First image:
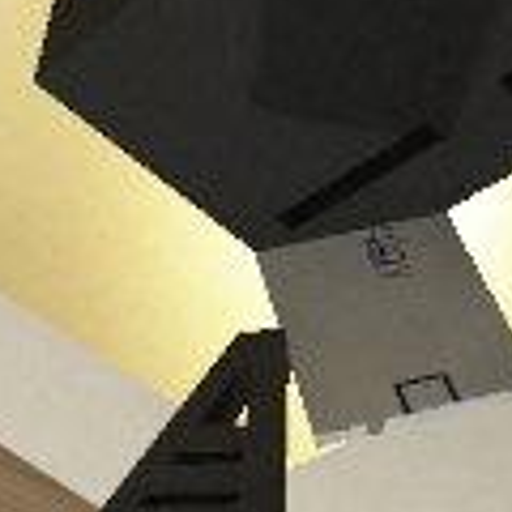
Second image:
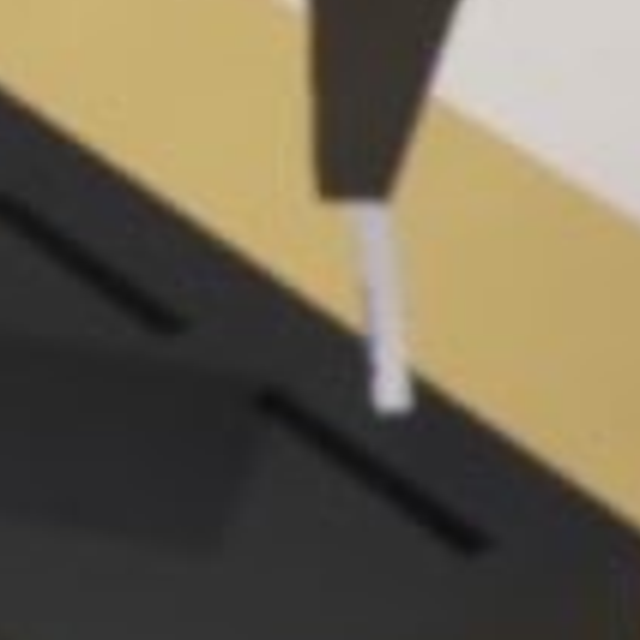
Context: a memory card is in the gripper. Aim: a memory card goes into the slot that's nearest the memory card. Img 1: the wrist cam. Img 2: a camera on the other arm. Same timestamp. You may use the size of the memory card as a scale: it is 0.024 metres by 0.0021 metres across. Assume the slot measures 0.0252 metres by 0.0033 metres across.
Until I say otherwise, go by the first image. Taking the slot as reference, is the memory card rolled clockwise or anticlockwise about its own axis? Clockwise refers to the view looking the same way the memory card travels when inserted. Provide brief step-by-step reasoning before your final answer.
Across its leading end, its midline runs from (255,258) to (447,218)
Matched to the slot, that would run from (282,301) to (426,172)
So it's rolled about 36° clockwise
=> clockwise
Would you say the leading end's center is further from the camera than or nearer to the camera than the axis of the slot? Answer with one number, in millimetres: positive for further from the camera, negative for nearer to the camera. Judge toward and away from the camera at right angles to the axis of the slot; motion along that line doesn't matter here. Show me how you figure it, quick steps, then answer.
The first image: leading end at (352,238), slot at (356,179)
The second image: leading end at (384,360), slot at (369,470)
Let g be the gap along the axis, d the offset away from the first image's camera, and s the offset to the right in the first image
s ≈ -0.4 mm
In the first image it looks 7.0 mm out along the axis: 0.68 g + 0.73 d = 7.0
In the second image it looks 0.4 mm across the axis (right is positive): 1.0 d - 0.05 s = 0.4
Solving: g = 9.9 mm, d = 0.4 mm
=> 0.4
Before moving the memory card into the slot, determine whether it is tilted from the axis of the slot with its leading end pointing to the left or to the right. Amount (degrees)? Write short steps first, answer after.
Leading end at (352,238)
30 mm back along its center line: (424,402)
If it were straight, that would be at (351,443)
The difference has a component of 71.9 px to the right
At about 9.57 px/mm, that's 71.9 / 9.57 = 7.5 mm
Its back end leans asin(7.5 / 30) = 14° that way, so its leading end points to the left
=> 14° left
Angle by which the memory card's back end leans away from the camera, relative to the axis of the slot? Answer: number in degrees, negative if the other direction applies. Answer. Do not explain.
-11
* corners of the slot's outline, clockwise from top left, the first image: (273,217), (428,122), (444,138), (290,231)
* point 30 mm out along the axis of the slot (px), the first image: (355,368)
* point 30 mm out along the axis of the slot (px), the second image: (403,114)
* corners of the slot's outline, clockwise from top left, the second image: (244,398), (278,386), (500,545), (465,559)
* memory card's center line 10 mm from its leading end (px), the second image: (370,228)
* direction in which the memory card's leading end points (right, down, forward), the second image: [0.14, 0.95, 0.27]
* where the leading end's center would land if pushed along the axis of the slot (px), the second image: (373,473)
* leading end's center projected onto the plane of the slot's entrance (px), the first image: (352,181)
